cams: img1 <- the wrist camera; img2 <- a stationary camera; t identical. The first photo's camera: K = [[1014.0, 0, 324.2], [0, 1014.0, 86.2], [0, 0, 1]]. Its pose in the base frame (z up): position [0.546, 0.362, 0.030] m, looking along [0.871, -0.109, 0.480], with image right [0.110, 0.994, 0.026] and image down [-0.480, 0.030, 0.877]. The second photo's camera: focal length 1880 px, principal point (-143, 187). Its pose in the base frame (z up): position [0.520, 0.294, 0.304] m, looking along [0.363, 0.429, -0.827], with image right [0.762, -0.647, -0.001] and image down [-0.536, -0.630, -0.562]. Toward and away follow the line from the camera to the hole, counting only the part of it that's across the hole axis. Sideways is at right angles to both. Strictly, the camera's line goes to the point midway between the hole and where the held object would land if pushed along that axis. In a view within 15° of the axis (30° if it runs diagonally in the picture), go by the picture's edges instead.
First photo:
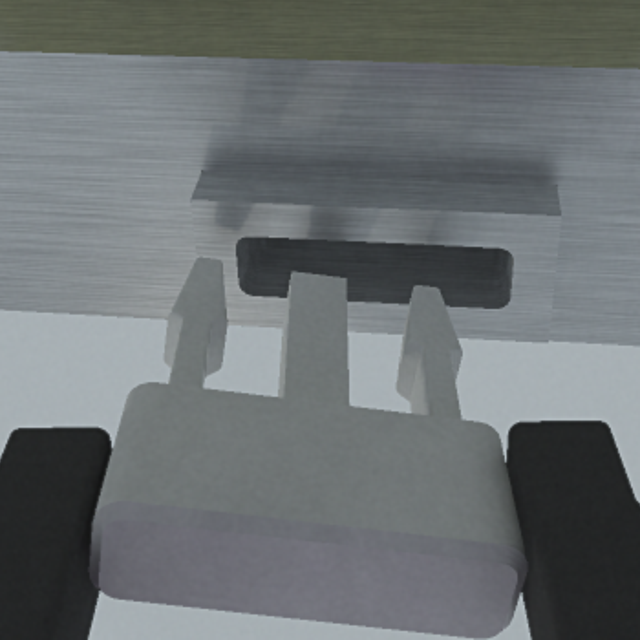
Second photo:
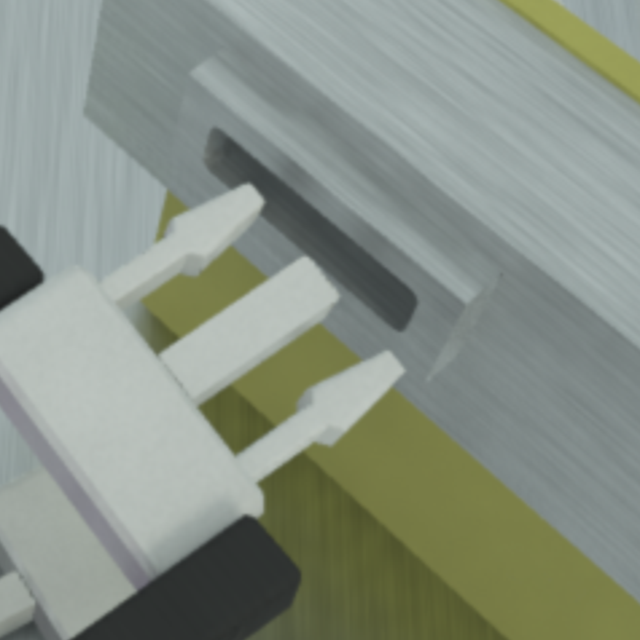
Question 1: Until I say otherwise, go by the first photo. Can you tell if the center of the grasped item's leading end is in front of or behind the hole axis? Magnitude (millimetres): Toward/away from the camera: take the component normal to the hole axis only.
1.1 mm behind
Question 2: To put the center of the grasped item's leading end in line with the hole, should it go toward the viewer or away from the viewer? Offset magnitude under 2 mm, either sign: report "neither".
neither
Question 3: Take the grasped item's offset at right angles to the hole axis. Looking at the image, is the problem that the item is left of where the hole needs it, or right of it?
It's left of it.
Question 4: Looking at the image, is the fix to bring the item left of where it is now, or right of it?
The fix is to bring it right.
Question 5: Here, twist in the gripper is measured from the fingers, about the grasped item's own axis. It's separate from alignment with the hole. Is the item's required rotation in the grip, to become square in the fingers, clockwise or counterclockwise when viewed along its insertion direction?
Counterclockwise
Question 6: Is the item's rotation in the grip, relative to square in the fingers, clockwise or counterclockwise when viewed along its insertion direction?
Clockwise
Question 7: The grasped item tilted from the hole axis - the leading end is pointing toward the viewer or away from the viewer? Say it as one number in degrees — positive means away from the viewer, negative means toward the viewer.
6
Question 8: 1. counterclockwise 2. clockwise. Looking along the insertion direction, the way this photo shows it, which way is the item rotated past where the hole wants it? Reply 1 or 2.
2
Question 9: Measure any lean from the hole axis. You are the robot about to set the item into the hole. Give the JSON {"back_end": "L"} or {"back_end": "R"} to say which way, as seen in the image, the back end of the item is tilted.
{"back_end": "R"}
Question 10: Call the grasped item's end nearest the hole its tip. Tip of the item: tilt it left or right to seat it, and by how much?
Right by 5°
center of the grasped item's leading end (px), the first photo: (314, 300)
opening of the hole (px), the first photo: (372, 272)
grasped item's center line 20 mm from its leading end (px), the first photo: (311, 417)
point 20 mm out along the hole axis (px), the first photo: (359, 394)
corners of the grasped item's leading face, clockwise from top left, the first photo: (195, 256), (440, 288), (428, 342), (189, 312)
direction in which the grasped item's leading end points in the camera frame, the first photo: [0.00, -0.39, 0.92]
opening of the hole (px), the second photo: (305, 227)
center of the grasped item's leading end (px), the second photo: (317, 285)
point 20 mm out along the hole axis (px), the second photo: (192, 318)
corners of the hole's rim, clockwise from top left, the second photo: (212, 121), (421, 297), (402, 337), (201, 164)
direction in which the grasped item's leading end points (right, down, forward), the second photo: [0.82, -0.52, 0.23]
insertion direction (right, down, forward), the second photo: [0.76, -0.54, 0.36]
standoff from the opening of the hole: 5.3 mm
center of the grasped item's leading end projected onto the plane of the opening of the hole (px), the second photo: (346, 261)
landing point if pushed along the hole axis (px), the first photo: (319, 271)
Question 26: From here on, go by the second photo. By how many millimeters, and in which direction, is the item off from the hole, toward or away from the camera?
2.1 mm toward the camera
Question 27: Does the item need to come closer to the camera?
No.
